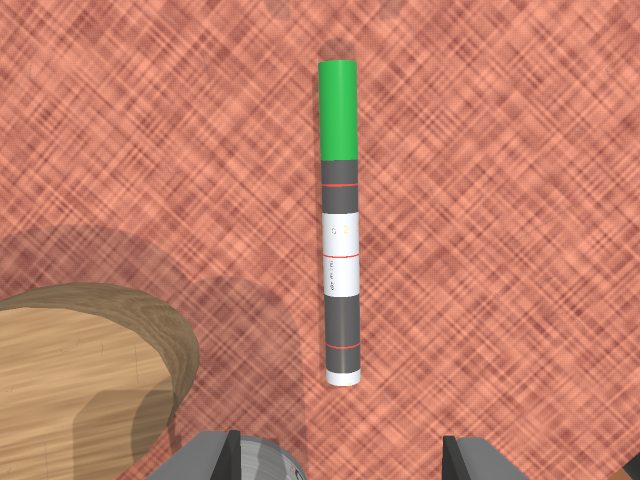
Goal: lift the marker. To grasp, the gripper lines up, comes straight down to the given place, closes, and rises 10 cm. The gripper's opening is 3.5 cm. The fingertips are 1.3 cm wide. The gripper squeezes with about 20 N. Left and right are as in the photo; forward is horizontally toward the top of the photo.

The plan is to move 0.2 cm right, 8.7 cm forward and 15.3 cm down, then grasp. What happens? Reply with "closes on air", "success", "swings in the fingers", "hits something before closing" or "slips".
success

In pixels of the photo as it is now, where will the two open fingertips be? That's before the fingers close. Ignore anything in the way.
[306, 69] and [390, 69]

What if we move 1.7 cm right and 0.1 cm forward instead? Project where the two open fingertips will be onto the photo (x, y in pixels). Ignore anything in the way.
[337, 463] and [540, 468]

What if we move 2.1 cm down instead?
[259, 408] and [424, 412]

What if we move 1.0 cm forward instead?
[240, 410] and [443, 415]

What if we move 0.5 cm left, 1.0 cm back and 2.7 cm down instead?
[243, 438] and [397, 442]

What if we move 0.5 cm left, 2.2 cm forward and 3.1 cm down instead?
[242, 297] and [397, 299]

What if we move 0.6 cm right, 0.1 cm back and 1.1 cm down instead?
[283, 435] and [463, 440]
